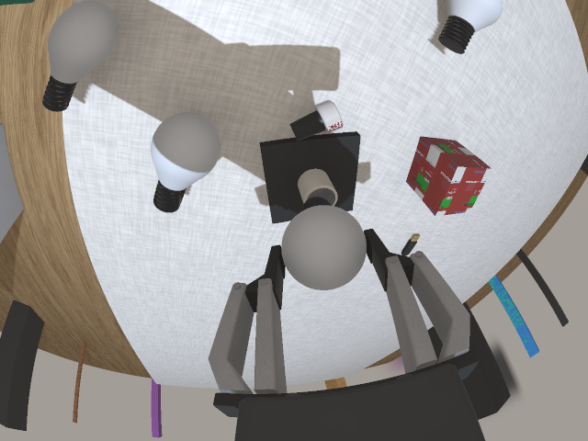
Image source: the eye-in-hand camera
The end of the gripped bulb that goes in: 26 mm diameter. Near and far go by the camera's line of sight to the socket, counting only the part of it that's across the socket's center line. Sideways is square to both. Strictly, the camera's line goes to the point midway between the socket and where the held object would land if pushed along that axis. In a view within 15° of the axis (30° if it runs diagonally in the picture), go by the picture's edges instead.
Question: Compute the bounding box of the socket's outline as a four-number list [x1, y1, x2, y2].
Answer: [306, 188, 335, 211]
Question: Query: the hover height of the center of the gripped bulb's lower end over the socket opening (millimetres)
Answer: 8.6
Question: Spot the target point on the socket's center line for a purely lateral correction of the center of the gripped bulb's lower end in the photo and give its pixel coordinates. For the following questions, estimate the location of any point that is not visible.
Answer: (323, 206)
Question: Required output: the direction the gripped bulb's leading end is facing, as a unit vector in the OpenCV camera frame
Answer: [0.00, -0.45, 0.89]
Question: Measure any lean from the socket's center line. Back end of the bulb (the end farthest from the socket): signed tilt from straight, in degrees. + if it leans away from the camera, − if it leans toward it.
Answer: -18°
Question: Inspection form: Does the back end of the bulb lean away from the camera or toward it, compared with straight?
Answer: The back end leans 18° toward the camera.
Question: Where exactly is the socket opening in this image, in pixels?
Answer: (321, 200)
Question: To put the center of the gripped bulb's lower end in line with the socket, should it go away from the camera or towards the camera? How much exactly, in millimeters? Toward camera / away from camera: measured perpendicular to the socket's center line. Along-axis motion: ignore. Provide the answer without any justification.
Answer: 0.3 mm towards
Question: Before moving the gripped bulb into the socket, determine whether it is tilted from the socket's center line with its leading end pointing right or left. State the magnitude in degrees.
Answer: 4° right
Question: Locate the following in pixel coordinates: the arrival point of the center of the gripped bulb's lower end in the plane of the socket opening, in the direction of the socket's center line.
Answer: (314, 203)
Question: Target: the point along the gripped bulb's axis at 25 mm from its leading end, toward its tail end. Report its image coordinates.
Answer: (319, 223)
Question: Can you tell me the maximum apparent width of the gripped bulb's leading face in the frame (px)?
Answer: 28
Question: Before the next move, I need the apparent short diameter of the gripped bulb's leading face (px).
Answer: 25
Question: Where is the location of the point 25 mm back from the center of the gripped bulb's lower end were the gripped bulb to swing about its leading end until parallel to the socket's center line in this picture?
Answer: (324, 230)
